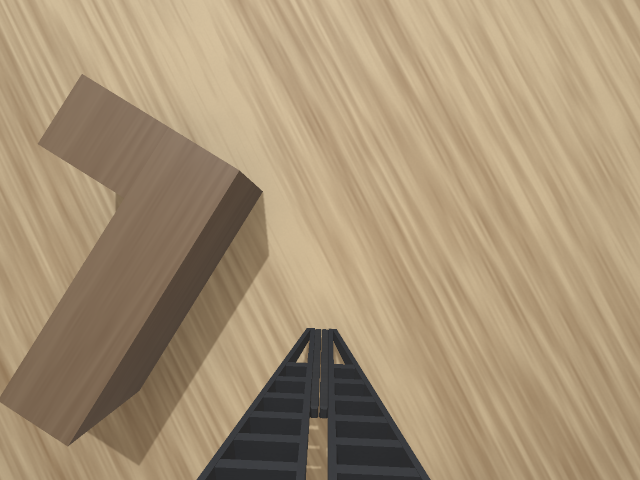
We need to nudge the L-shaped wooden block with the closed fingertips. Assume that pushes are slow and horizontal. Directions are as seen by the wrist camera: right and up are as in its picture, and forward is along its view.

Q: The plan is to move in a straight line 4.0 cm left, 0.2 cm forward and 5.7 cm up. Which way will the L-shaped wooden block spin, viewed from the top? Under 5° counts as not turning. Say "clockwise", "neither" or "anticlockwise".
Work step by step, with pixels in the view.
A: The push goes from (321, 333) to (220, 185).
In the view, it goes mostly up.
The center of mass is at (148, 247). Projected to the push's height, it's at (165, 247).
The push's line passes right of the center of mass.
Pushing up, right of the center of mass, turns it counterclockwise.
Answer: anticlockwise

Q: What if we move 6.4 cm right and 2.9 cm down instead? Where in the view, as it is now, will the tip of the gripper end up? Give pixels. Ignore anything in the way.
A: (487, 407)
